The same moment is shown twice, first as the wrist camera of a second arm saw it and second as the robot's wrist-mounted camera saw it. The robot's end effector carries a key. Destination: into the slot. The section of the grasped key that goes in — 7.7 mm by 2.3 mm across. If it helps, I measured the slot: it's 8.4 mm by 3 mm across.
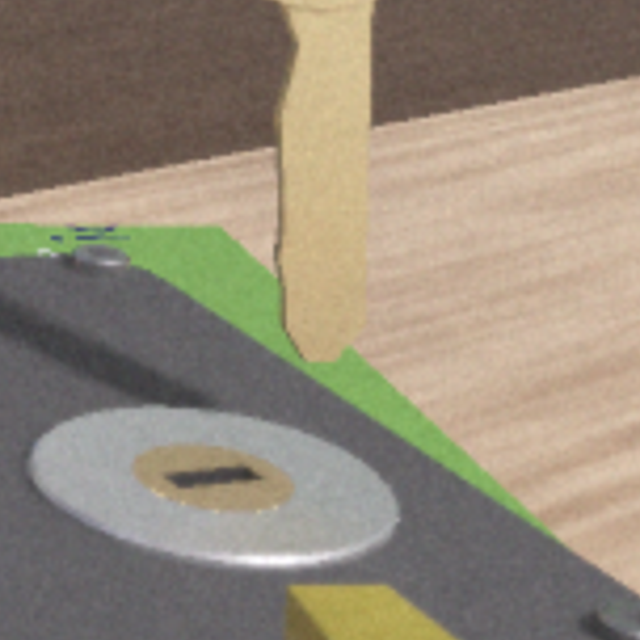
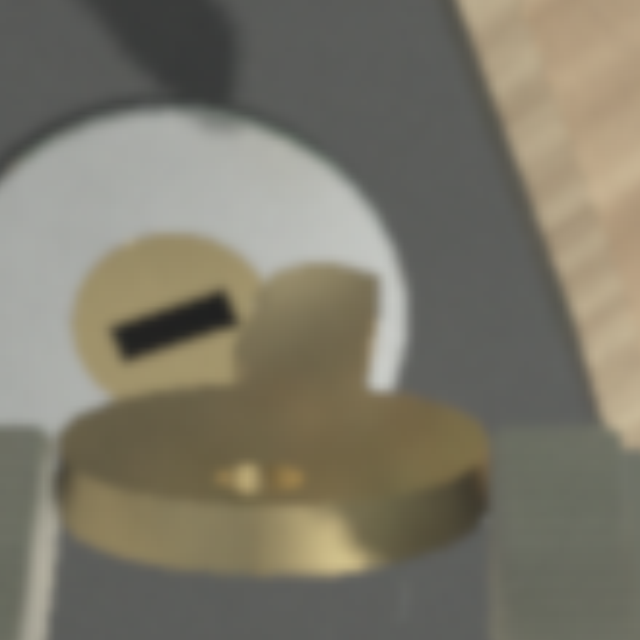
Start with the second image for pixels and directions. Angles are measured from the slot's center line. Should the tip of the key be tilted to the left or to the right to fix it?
The tip should be tilted to the left.

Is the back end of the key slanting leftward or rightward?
It slants leftward.

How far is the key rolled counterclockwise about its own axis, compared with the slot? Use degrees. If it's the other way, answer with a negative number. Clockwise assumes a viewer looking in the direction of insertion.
-20

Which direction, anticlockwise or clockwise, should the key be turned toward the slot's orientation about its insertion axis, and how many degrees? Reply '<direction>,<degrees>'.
anticlockwise,20

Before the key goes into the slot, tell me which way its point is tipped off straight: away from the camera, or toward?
Away

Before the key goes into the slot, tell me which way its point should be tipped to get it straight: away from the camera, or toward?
Toward

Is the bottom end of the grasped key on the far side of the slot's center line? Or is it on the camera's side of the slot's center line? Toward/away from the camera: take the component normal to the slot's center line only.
camera's side
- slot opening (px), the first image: [212, 477]
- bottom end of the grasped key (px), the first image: [317, 359]
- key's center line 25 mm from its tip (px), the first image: [321, 65]
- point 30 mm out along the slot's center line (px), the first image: [267, 133]
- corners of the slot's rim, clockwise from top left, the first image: [160, 474], [245, 465], [264, 479], [179, 489]
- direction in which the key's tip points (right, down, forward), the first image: [0.03, 0.98, 0.22]
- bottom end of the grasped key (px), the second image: [321, 280]
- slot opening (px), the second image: [174, 325]
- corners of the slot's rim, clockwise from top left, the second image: [106, 326], [226, 286], [242, 325], [123, 364]
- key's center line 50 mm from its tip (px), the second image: [255, 535]
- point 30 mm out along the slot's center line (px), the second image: [168, 556]
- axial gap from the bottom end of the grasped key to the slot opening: 8.3 mm
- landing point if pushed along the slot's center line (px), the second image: [317, 226]
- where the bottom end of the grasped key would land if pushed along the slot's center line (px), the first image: [301, 448]

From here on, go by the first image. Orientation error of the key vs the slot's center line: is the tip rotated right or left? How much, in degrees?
right, 9°
